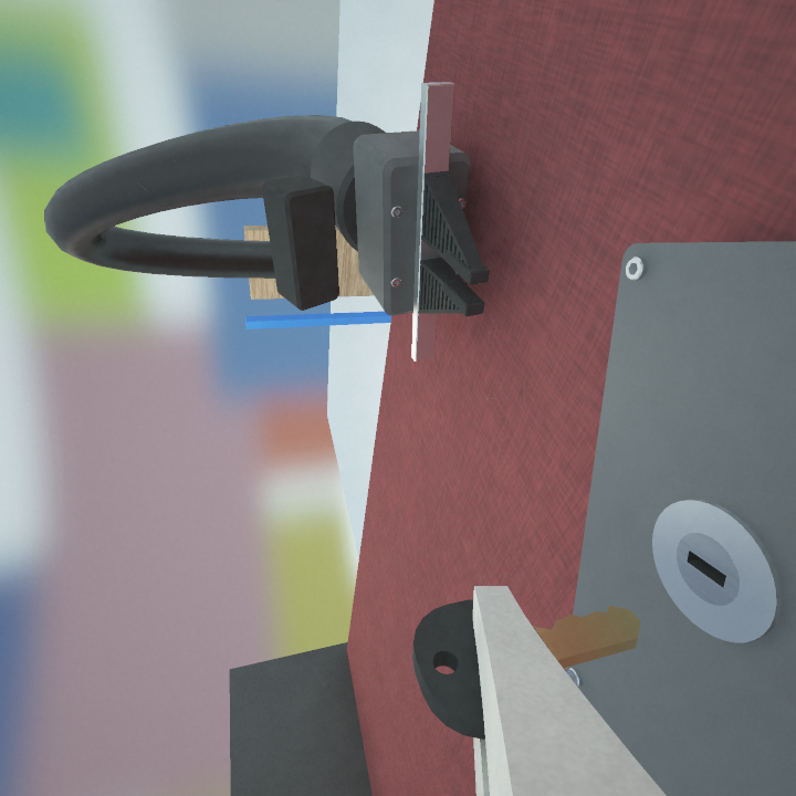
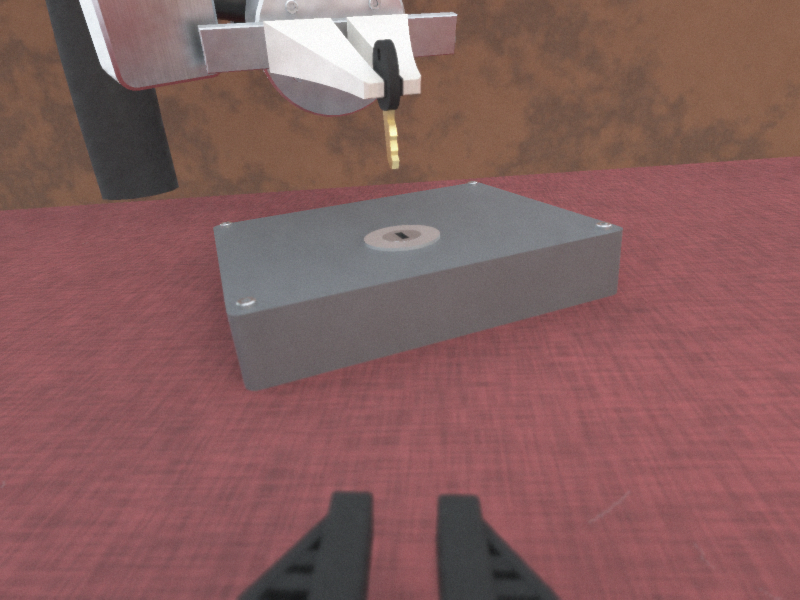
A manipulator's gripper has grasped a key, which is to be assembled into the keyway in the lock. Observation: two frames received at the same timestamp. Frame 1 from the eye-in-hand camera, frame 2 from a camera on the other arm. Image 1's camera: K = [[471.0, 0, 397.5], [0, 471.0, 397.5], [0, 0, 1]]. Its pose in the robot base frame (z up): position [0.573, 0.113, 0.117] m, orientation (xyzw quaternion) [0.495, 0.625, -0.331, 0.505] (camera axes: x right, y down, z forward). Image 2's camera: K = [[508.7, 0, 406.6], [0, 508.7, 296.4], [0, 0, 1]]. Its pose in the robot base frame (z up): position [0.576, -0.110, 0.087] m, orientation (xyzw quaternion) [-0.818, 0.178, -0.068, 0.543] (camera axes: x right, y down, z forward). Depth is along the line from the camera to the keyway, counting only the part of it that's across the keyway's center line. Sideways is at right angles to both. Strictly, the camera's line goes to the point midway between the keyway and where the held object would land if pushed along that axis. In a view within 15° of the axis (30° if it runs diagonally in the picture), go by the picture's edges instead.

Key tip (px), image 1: [634, 620]
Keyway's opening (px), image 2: [401, 235]
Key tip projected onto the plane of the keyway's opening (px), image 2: [400, 230]
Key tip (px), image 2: [394, 168]
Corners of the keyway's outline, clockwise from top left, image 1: [689, 550], [726, 575], [723, 587], [687, 561]
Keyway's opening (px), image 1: [705, 568]

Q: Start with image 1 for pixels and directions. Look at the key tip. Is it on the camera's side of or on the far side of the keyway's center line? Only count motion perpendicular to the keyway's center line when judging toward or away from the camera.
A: Camera's side

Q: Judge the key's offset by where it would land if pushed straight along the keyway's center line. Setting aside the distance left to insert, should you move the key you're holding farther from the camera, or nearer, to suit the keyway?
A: Farther
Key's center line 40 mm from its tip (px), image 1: [421, 676]
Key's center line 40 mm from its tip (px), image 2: [382, 40]

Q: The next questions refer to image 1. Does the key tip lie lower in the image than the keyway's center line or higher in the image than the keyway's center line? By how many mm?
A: Lower, 5.5 mm

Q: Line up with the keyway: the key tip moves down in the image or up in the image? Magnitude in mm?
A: Up, 5.5 mm
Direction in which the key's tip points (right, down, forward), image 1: [0.96, -0.09, 0.27]
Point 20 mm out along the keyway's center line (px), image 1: [623, 587]
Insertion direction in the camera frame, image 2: [0.08, 0.91, 0.40]

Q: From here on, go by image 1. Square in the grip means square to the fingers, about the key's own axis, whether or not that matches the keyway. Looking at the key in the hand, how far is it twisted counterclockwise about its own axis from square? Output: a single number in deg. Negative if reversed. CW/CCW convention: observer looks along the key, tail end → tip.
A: -5
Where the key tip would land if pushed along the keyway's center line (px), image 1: [732, 595]
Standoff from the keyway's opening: 22.7 mm

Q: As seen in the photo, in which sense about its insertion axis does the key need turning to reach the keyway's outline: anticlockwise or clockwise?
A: anticlockwise
